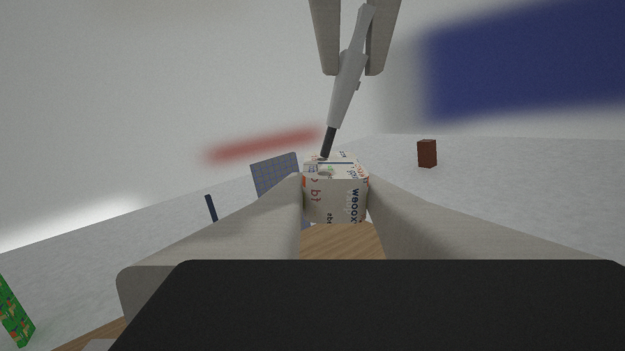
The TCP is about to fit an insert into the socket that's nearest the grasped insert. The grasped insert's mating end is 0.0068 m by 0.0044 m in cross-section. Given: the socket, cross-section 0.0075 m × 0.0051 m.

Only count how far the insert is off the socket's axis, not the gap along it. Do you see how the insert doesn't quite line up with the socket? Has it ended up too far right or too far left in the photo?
It's ended up too far right.

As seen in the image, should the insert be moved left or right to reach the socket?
Left

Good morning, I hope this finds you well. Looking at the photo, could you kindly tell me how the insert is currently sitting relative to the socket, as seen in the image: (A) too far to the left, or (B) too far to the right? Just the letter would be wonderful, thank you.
B

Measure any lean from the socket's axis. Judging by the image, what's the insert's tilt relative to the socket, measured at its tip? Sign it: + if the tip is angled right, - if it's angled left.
-15.2°
